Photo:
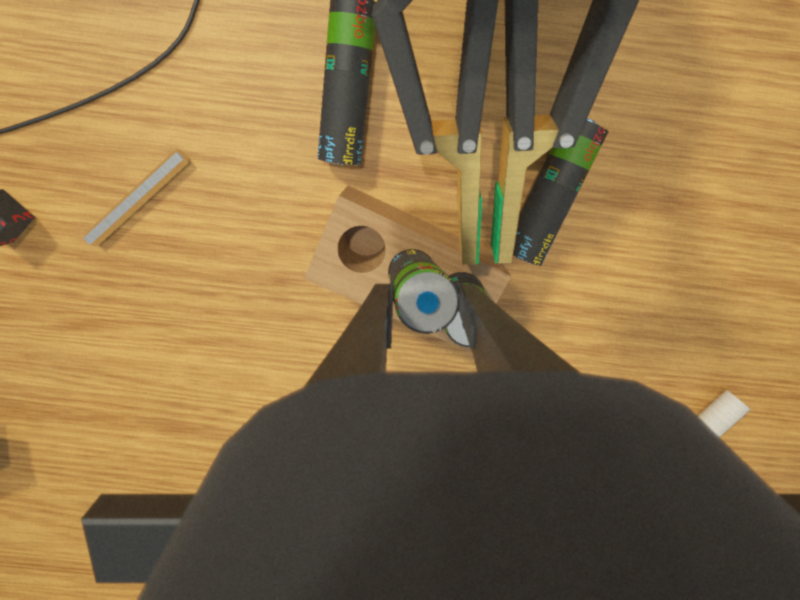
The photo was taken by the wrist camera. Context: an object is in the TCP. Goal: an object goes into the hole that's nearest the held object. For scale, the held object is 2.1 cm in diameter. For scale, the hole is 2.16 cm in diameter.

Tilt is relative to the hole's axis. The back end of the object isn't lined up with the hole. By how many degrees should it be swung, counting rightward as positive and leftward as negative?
-3°
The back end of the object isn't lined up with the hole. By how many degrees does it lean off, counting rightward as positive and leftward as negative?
+3°
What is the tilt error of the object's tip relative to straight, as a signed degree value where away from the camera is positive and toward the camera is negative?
+8°
